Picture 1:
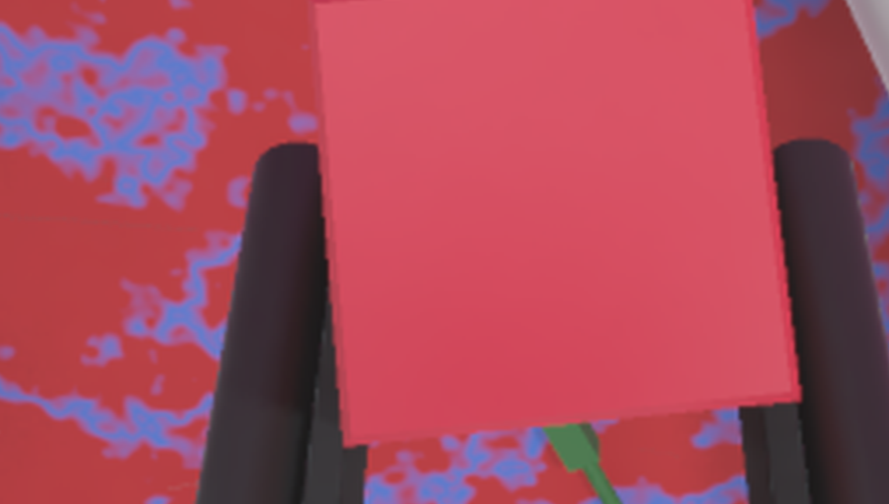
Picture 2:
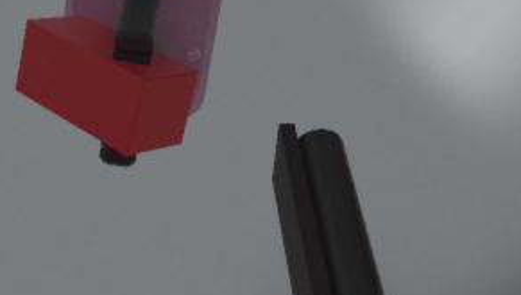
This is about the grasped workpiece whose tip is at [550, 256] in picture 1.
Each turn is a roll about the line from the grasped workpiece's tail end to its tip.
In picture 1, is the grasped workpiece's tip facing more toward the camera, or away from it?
away
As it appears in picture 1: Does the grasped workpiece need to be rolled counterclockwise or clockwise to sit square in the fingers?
clockwise
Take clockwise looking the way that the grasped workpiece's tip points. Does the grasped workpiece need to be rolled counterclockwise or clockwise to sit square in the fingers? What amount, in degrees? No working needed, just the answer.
clockwise, 5 degrees
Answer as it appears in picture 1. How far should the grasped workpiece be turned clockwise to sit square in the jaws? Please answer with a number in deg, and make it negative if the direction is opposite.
5
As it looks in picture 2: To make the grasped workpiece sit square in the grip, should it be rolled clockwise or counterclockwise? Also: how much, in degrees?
counterclockwise, 5 degrees
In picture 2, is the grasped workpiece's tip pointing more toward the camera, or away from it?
toward
